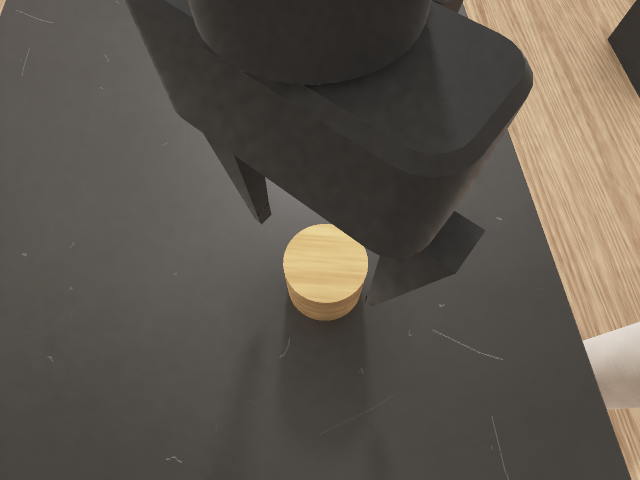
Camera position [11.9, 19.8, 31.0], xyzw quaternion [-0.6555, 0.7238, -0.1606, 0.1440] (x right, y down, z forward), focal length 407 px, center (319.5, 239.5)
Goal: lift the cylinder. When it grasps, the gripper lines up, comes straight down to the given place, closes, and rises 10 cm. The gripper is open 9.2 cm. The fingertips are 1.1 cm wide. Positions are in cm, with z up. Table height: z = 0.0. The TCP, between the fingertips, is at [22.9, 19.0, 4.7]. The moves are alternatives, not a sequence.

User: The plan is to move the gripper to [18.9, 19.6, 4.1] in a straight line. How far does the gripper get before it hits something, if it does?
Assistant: All the way

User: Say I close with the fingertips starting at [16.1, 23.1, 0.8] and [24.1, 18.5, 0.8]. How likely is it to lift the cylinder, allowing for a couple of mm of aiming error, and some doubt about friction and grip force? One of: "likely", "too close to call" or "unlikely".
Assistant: unlikely

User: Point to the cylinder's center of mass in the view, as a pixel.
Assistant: [325, 273]
